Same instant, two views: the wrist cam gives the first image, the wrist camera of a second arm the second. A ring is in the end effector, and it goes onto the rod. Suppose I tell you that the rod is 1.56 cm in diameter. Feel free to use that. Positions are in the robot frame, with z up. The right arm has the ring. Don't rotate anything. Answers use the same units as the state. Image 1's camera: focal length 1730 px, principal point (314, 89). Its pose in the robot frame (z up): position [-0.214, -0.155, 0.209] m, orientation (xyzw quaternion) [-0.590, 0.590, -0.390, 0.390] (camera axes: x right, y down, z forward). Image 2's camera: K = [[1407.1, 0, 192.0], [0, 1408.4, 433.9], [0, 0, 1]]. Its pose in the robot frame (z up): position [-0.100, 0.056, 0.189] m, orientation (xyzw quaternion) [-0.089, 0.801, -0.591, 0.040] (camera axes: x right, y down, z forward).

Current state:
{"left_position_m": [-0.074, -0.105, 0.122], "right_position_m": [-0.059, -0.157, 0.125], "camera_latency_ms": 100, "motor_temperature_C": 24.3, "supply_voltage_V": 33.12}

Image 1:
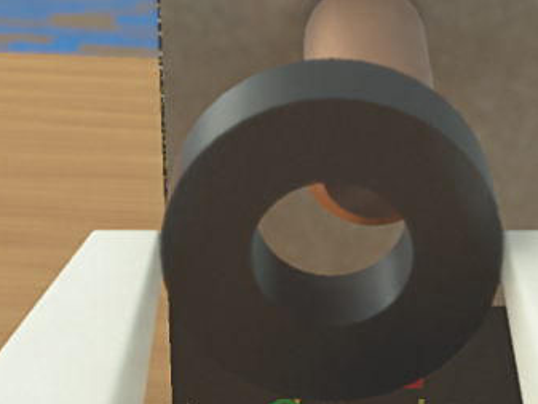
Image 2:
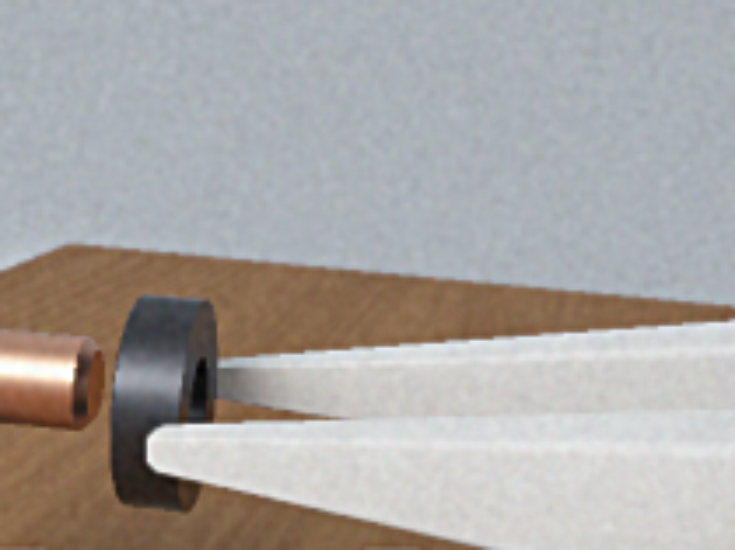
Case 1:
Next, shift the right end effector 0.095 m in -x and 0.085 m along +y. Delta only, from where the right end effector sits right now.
[-0.095, 0.085, 0.000]
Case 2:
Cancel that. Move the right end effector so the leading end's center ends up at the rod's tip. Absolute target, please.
[-0.051, -0.162, 0.126]
